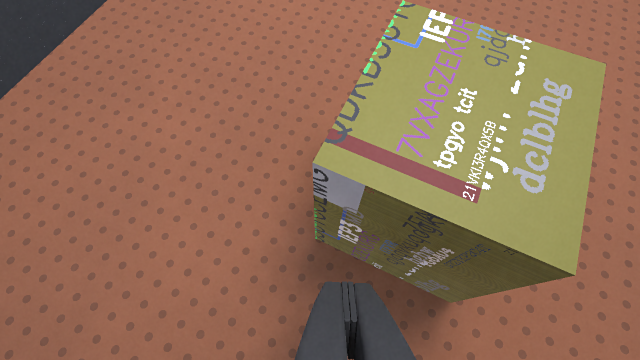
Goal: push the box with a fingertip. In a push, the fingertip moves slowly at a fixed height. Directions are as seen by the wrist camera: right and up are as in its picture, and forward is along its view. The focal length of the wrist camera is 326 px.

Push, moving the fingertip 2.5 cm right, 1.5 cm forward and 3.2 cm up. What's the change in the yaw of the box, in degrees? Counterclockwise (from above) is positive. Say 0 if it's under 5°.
0
